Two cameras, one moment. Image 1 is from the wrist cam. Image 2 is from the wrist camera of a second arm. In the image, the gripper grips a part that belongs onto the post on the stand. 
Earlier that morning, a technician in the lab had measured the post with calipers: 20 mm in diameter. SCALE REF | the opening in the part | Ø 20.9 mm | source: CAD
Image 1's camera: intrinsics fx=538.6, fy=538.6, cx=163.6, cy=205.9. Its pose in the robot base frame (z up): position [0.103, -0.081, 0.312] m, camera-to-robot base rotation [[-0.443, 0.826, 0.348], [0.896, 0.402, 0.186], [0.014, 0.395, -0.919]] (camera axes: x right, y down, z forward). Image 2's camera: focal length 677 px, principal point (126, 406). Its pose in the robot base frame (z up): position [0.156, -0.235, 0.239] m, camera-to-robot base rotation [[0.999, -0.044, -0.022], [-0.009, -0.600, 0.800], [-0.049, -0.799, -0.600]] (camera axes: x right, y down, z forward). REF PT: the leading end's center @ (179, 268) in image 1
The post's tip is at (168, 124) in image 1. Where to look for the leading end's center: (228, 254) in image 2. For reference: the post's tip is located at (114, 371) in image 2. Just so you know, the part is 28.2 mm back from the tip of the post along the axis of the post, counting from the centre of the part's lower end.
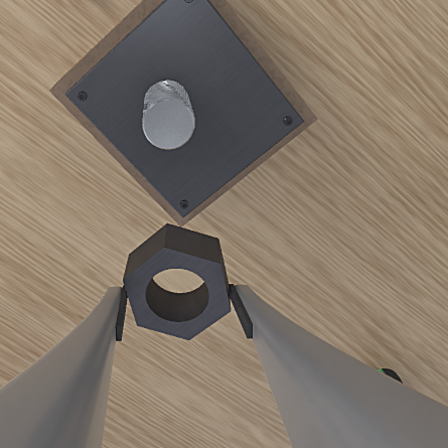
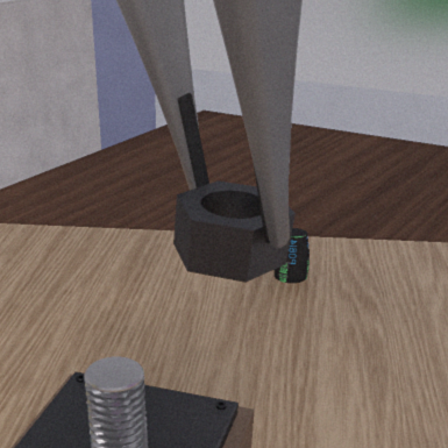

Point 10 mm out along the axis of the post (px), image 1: (169, 132)
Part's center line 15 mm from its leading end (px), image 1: (177, 292)
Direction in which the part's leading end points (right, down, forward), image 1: [0.06, -0.43, 0.90]
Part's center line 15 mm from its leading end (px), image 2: (233, 210)
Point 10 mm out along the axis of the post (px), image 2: (112, 345)
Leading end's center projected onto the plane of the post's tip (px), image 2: (225, 330)
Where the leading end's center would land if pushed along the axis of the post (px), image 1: (176, 233)

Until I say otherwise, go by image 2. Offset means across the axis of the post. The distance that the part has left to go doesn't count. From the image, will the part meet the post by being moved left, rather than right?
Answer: Yes

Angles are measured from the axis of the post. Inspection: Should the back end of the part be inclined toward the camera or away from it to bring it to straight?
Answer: The back end should be inclined 3° away from the camera.

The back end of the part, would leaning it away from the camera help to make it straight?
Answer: Yes

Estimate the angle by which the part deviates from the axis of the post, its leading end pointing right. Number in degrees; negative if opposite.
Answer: -4

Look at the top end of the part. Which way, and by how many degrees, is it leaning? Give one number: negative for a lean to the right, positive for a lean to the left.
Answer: -4°

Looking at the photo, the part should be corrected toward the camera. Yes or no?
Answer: Yes

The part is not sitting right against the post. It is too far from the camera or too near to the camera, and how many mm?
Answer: Too far from the camera, by 25 mm.
